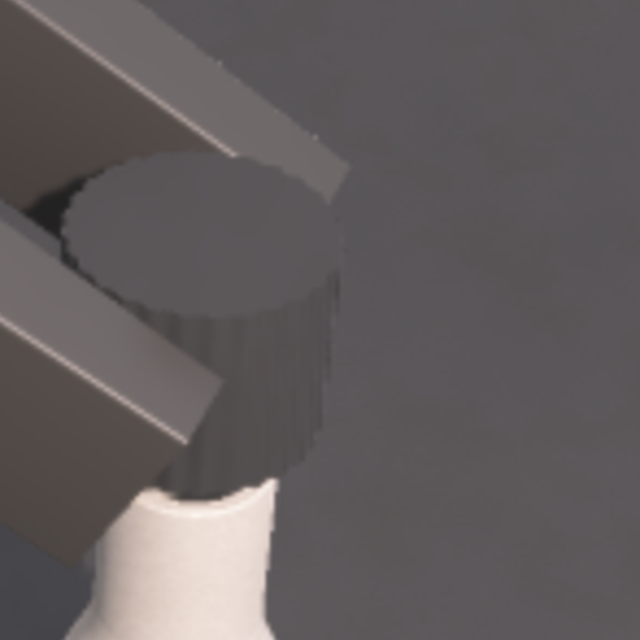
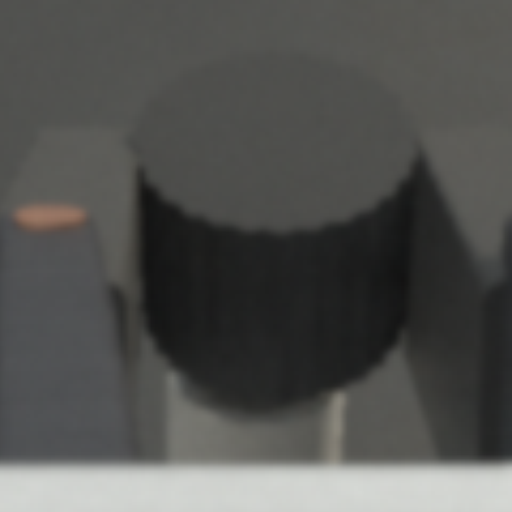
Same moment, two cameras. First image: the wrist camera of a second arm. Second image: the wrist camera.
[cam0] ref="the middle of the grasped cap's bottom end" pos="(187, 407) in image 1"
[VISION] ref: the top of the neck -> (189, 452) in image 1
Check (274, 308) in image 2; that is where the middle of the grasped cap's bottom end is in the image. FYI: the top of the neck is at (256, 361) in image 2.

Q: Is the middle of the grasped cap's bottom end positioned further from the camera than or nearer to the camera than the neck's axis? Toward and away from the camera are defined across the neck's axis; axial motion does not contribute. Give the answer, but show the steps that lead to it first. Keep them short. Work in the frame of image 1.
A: Image 1: leading end at (187, 407), neck at (189, 452)
Image 2: leading end at (274, 308), neck at (256, 361)
Let g be the gap along the axis, d the offset away from image 1's camera, and s the offset to the right in image 1
s ≈ -0.5 mm
In image 1 it looks 3.9 mm out along the axis: 0.73 g + 0.68 d = 3.9
In image 2 it looks 1.4 mm across the axis (right is positive): -0.93 d - 0.36 s = 1.4
Solving: g = 6.6 mm, d = -1.3 mm
Answer: nearer
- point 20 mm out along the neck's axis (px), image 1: (203, 276)
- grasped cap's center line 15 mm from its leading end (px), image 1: (199, 268)
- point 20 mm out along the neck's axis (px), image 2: (262, 188)
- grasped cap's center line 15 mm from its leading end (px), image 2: (275, 174)
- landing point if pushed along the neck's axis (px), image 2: (272, 361)
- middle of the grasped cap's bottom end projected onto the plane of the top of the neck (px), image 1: (183, 462)
